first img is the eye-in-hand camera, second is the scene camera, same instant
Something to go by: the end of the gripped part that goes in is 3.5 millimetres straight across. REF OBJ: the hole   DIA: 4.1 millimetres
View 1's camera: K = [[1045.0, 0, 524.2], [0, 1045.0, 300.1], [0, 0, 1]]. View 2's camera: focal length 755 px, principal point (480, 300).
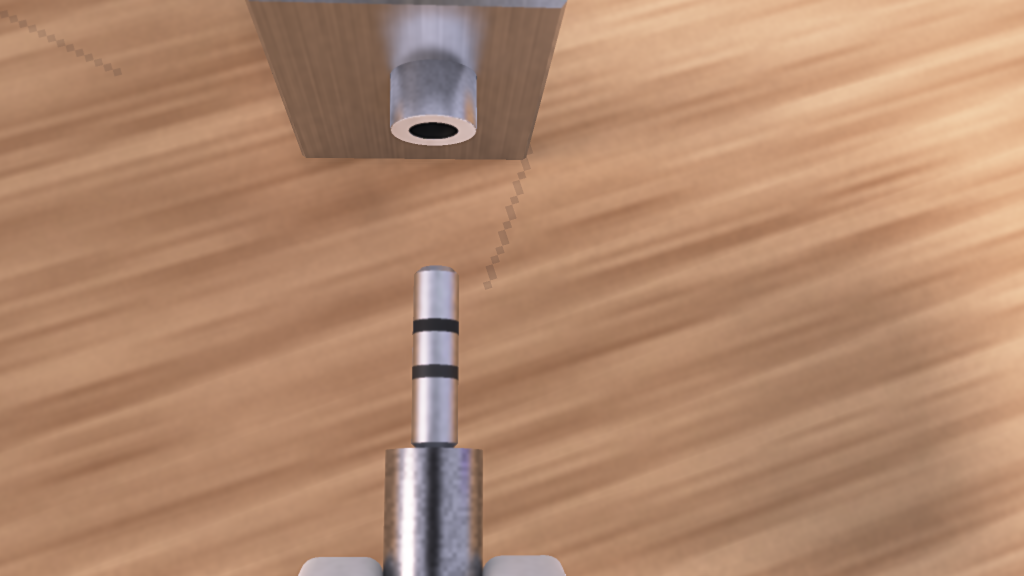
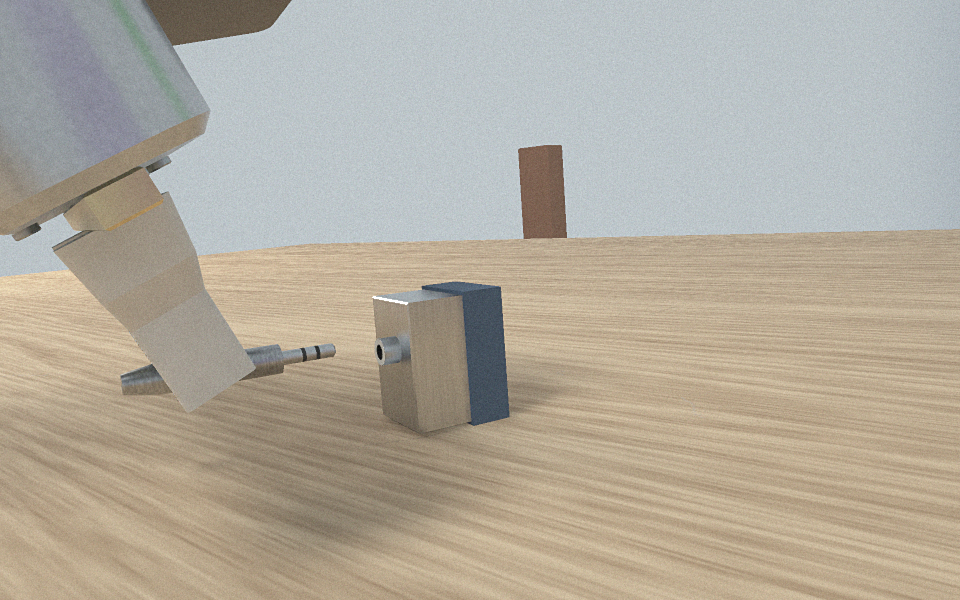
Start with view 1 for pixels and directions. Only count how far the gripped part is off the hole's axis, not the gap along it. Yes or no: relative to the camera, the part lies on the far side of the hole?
No
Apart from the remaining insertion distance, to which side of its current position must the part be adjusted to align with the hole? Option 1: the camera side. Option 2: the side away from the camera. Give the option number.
2
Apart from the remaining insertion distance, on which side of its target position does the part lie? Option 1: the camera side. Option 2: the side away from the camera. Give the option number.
1
